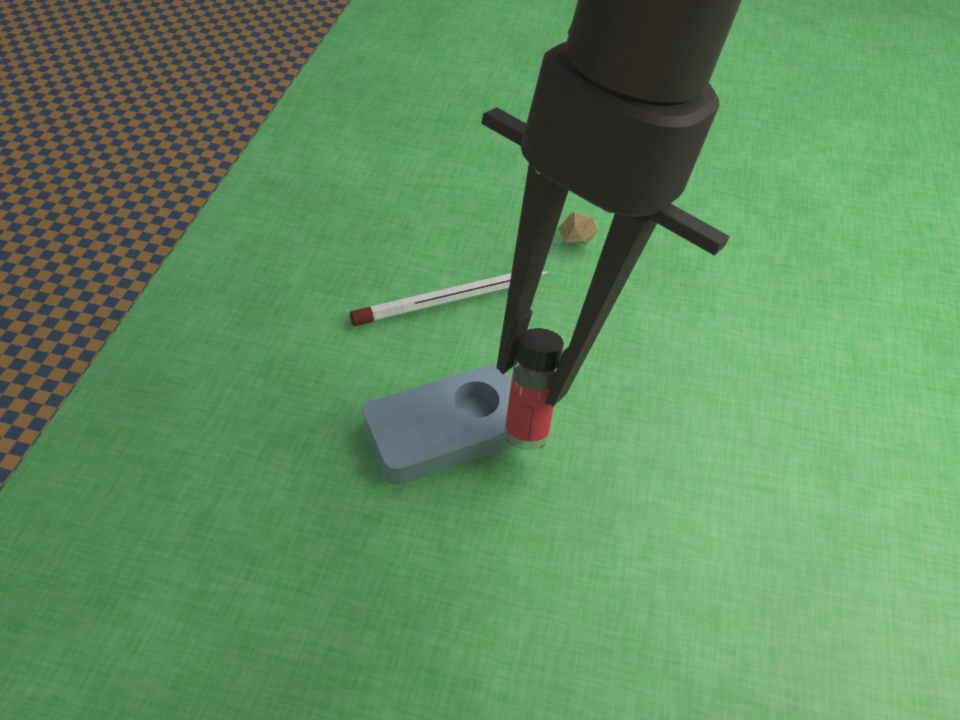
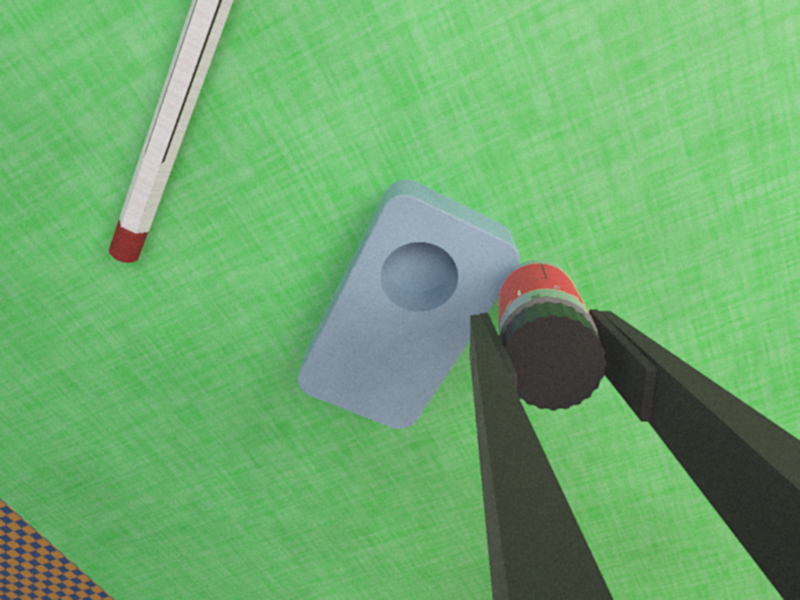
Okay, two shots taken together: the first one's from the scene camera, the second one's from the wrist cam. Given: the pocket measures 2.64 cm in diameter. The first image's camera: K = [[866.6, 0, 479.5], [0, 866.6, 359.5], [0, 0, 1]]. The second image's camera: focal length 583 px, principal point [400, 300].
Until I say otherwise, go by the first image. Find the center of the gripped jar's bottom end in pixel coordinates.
[525, 438]
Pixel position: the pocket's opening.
[476, 399]
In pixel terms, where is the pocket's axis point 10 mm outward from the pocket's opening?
[477, 388]
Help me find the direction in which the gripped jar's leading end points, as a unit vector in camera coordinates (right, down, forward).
[-0.09, 0.82, 0.56]
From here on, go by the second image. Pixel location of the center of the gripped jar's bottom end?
[535, 294]
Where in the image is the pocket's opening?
[419, 277]
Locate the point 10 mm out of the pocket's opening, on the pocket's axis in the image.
[419, 291]
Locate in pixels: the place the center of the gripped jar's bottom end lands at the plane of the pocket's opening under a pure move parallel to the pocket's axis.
[534, 290]
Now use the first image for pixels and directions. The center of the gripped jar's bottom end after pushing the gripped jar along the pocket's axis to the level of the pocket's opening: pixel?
[525, 441]
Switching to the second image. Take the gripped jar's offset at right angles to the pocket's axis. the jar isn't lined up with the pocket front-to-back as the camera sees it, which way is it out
back, away from the camera
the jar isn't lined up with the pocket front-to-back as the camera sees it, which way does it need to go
forward, toward the camera
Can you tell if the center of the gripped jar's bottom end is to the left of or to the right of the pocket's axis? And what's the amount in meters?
right, 0.0369 m
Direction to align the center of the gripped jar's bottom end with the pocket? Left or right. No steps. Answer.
left
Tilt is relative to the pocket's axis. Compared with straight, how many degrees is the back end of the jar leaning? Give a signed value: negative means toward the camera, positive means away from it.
-16°
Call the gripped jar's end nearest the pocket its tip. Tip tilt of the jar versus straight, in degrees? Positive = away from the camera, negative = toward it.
+16°
